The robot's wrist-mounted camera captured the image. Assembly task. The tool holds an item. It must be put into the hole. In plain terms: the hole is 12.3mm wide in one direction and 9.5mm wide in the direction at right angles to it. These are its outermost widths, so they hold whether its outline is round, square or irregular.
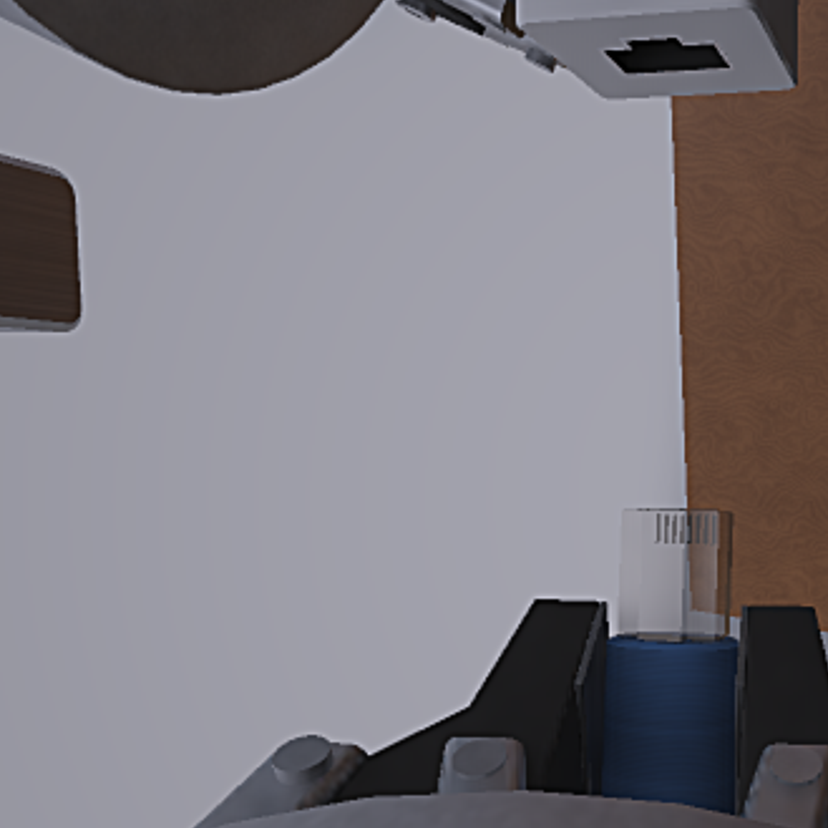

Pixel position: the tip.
(678, 509)

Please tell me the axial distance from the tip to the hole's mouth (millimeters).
50.2 mm

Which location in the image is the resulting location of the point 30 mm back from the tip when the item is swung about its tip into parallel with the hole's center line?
(679, 757)

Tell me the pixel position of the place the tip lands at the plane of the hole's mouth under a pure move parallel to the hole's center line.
(676, 66)

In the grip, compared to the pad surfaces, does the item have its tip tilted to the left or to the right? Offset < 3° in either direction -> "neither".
neither

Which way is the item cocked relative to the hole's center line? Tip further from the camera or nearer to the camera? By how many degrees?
Further, 7°

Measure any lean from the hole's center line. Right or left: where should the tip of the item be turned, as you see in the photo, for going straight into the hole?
left

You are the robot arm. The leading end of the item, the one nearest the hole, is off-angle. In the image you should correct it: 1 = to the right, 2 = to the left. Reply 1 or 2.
2

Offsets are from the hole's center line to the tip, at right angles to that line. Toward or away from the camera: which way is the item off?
Away from the camera
